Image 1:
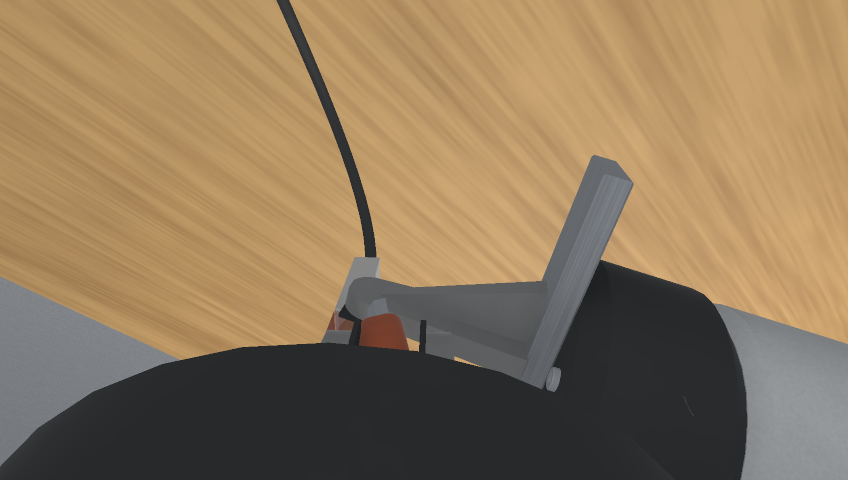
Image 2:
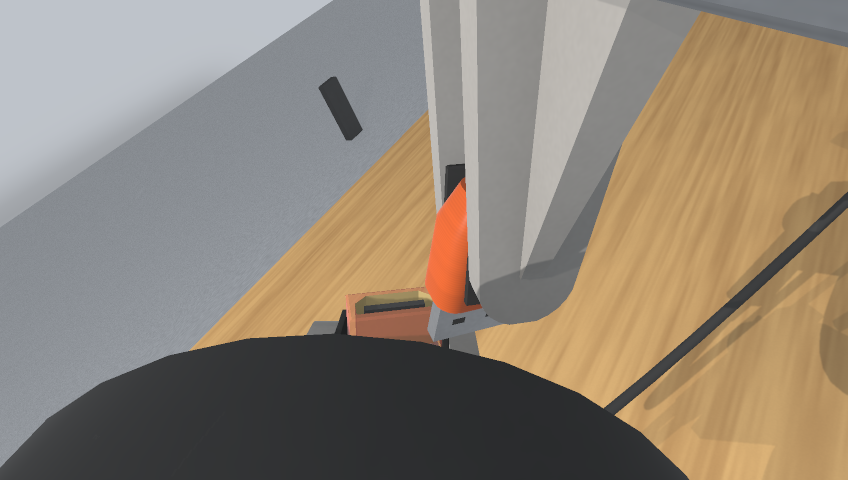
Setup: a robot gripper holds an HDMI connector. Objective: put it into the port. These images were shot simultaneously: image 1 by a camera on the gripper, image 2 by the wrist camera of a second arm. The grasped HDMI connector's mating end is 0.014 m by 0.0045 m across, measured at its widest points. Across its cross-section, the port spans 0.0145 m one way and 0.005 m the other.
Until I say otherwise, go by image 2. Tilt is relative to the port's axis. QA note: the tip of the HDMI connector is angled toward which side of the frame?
Left

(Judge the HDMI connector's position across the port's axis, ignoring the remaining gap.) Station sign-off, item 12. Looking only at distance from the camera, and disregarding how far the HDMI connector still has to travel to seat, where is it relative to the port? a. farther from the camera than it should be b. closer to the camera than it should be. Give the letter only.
b

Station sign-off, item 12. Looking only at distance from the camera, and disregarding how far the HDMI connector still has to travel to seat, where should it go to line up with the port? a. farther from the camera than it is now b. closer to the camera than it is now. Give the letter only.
a

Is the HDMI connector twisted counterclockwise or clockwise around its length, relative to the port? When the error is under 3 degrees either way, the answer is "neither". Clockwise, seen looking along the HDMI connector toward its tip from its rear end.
counterclockwise

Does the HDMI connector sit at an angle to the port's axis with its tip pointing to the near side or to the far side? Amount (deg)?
far side, 9 degrees

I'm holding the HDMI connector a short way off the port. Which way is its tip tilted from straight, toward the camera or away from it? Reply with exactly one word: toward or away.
away

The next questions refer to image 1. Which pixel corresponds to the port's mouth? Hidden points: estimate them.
(344,364)

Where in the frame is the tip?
(381,327)

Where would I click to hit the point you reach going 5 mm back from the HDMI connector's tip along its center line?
(383,338)

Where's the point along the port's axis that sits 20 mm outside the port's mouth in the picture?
(327,423)

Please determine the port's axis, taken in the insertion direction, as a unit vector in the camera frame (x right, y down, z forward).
[0.03, -0.36, 0.93]

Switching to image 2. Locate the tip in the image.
(465,323)

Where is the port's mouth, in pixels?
(394,301)

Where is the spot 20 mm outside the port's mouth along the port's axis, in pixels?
(395,205)

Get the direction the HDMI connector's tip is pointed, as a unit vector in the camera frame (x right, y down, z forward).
[-0.12, 0.75, 0.65]

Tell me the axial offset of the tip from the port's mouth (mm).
0.8 mm

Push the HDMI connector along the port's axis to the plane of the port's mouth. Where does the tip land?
(464,326)

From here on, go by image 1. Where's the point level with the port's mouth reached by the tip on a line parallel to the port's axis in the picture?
(381,325)
